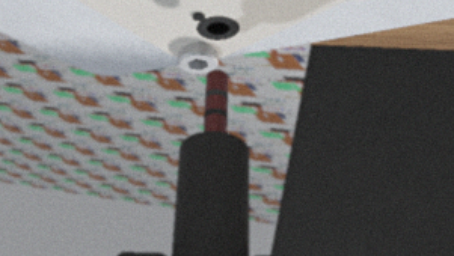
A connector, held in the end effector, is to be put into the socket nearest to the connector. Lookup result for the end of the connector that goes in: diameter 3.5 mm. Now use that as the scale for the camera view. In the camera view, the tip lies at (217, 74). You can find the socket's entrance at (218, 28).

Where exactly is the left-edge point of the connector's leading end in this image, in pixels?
(209, 74)
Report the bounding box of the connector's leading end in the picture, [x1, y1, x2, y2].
[209, 69, 225, 79]
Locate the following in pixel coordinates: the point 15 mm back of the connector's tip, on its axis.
(214, 157)
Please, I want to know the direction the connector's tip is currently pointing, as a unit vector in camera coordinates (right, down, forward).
[0.06, -0.69, 0.72]
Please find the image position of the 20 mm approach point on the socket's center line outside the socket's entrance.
(220, 144)
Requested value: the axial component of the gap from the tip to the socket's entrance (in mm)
7
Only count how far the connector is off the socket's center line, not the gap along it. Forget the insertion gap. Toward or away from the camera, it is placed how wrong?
Too far away from the camera
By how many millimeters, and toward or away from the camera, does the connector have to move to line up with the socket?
2 mm toward the camera.
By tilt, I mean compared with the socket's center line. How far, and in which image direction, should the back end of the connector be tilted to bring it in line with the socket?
2.7° to the right
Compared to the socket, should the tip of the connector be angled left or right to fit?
Left.
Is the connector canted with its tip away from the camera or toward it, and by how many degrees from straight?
Tip away from the camera, 7.6°
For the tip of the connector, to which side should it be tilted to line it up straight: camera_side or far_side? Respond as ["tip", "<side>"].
["tip", "camera_side"]
